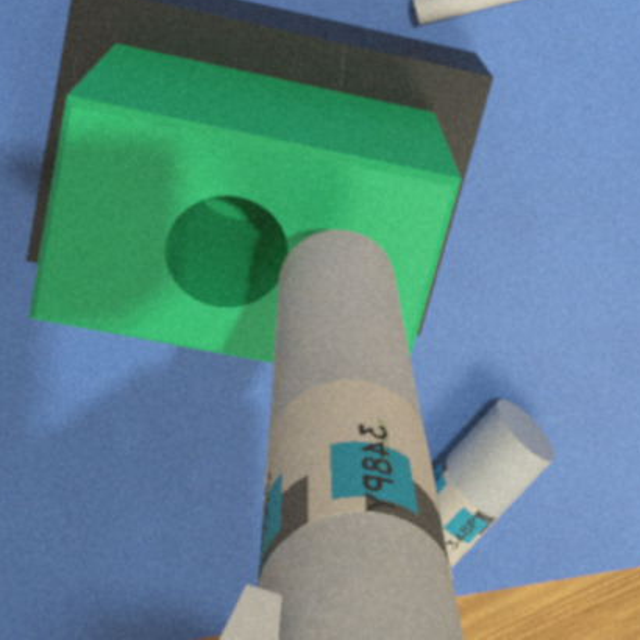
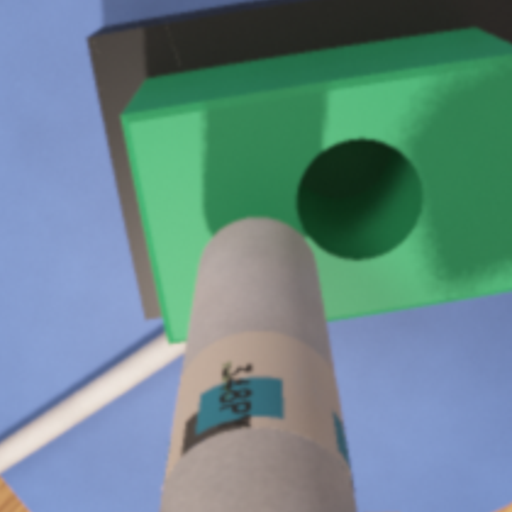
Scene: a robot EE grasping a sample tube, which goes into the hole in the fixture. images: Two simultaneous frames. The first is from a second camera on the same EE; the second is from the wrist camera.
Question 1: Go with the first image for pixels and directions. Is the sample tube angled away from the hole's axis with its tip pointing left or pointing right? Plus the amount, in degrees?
0 degrees

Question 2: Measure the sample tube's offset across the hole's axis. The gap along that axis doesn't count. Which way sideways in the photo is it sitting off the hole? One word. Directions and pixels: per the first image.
right

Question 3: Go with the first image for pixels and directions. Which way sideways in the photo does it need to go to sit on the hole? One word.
left

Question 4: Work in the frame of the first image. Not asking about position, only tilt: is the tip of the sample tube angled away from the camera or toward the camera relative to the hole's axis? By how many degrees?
0 degrees

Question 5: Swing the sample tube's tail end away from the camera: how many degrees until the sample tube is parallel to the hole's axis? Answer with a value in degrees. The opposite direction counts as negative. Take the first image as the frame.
0

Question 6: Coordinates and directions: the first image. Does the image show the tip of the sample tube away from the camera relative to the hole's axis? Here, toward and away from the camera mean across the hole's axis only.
No

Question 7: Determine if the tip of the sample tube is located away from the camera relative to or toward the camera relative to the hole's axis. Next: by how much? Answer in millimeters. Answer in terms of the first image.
Toward, 2.7 mm
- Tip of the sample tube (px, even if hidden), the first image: (336, 280)
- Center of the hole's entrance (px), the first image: (226, 252)
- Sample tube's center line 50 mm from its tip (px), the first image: (349, 492)
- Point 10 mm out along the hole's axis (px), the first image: (221, 279)
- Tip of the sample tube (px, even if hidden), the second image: (257, 272)
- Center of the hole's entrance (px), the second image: (360, 200)
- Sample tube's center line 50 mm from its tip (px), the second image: (258, 434)
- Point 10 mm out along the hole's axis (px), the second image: (366, 218)
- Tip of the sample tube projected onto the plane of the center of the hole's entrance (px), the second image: (257, 245)
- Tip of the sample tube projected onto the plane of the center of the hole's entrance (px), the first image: (335, 246)
